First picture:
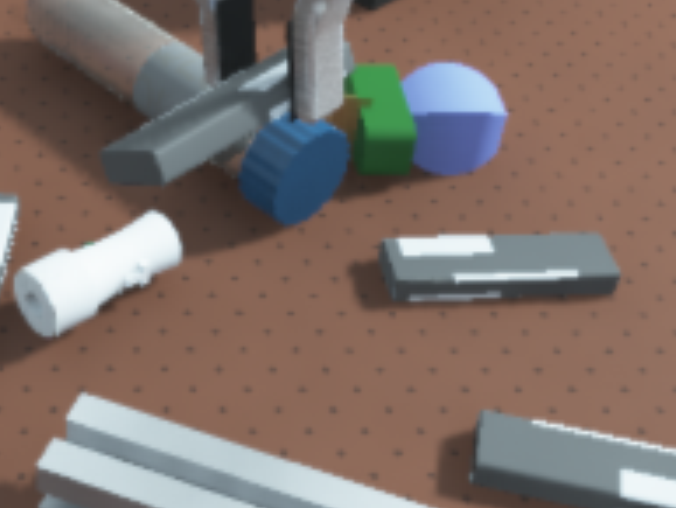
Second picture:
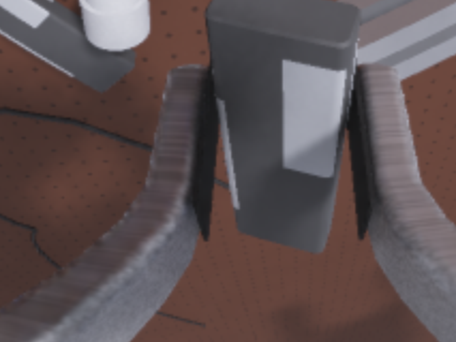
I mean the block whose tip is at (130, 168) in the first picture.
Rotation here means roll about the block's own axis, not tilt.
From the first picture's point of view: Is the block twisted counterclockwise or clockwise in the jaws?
counterclockwise
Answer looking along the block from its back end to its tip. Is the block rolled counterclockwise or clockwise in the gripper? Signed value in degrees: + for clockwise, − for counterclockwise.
18.0
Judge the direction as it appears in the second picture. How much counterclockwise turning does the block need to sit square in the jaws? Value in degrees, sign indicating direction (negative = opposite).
18.0
